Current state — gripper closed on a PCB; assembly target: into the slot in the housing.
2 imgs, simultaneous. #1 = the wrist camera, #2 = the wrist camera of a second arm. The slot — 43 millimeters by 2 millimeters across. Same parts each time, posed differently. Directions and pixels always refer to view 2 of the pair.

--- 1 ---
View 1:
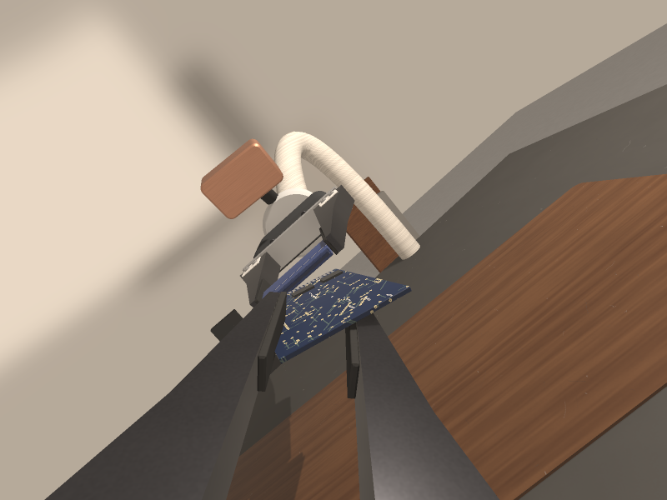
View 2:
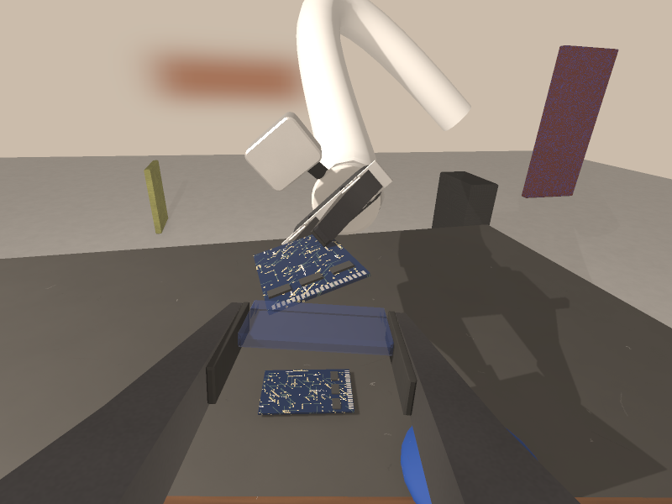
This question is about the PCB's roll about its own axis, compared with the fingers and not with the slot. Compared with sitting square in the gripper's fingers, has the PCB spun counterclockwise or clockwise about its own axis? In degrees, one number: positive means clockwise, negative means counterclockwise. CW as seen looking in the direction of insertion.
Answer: -29.5
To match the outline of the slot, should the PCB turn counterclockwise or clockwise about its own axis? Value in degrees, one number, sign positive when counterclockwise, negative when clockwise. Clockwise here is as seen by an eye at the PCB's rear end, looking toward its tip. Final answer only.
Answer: 19.3
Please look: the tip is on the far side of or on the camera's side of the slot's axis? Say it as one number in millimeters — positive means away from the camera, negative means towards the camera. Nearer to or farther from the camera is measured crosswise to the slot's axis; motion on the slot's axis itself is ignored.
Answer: 0
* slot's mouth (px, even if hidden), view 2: [319, 309]

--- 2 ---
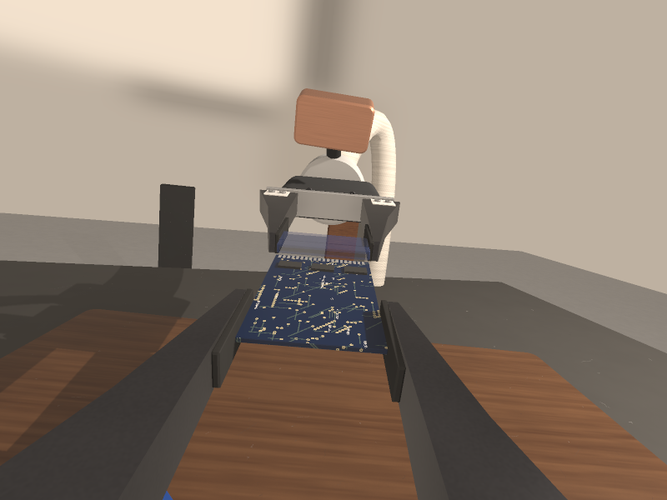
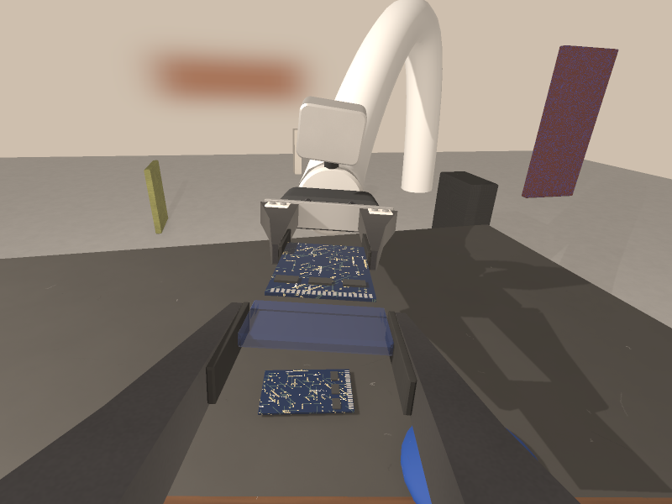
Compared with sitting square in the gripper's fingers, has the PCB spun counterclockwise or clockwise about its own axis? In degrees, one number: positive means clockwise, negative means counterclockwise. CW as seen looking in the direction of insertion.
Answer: 0.0
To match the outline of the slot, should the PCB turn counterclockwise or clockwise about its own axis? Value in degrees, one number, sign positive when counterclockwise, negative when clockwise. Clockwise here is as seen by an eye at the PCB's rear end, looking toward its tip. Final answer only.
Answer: 0.0
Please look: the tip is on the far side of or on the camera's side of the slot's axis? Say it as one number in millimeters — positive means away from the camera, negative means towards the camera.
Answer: 0
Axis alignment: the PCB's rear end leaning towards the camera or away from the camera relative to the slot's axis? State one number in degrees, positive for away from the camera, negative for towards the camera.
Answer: 0.0
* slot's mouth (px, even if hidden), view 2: [319, 309]

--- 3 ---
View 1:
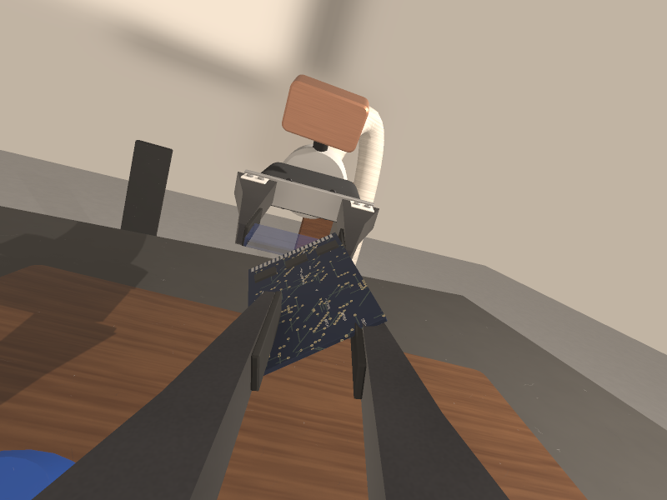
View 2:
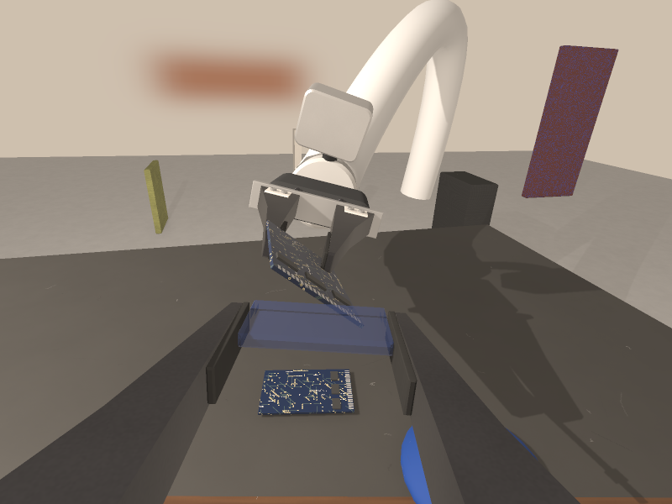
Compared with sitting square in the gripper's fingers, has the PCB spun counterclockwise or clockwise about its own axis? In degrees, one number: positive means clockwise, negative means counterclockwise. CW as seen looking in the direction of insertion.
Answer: -25.4
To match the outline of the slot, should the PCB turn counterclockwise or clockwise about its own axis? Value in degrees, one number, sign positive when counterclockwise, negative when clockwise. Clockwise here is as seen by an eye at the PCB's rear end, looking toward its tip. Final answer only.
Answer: -35.7
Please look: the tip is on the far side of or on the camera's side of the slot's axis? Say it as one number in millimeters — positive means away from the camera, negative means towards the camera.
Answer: -2
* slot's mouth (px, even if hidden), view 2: [319, 309]
